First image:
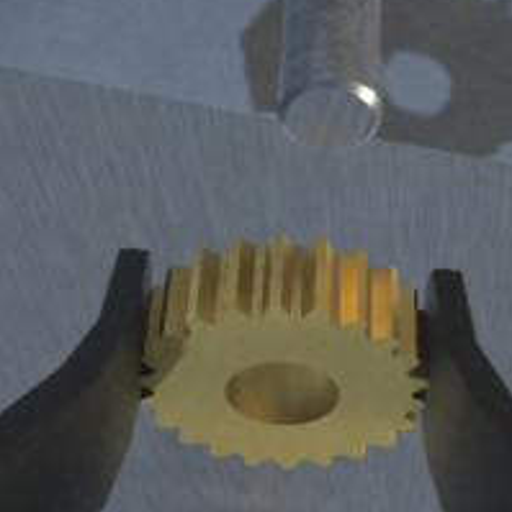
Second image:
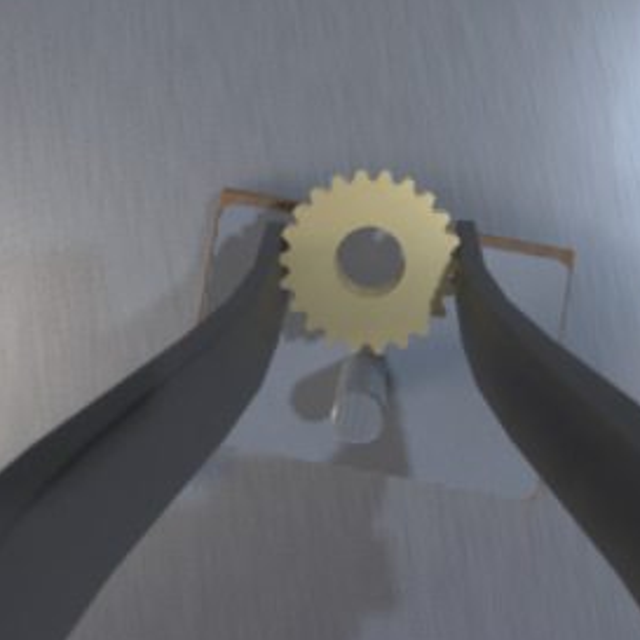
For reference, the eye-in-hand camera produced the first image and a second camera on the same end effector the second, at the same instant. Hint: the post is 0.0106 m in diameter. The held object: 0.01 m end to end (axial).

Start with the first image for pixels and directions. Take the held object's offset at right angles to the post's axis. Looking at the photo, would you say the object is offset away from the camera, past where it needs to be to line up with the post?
Yes

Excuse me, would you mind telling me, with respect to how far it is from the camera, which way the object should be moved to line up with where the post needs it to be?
Nearer the camera
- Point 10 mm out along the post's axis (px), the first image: [327, 195]
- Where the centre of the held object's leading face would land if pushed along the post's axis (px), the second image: [371, 252]
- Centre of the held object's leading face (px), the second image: [370, 254]
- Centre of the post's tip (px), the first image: [329, 120]

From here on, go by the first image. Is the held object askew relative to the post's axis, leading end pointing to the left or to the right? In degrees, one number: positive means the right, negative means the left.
0
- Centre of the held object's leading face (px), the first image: [285, 325]

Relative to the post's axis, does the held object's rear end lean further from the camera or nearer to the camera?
Nearer

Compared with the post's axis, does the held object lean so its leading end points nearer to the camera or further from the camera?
Further
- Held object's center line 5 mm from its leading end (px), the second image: [370, 258]
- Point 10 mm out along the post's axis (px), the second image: [356, 434]
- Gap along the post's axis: 3 mm
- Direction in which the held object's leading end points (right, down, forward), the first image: [0.04, -0.68, 0.73]
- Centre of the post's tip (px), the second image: [358, 417]
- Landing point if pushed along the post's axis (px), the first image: [287, 302]
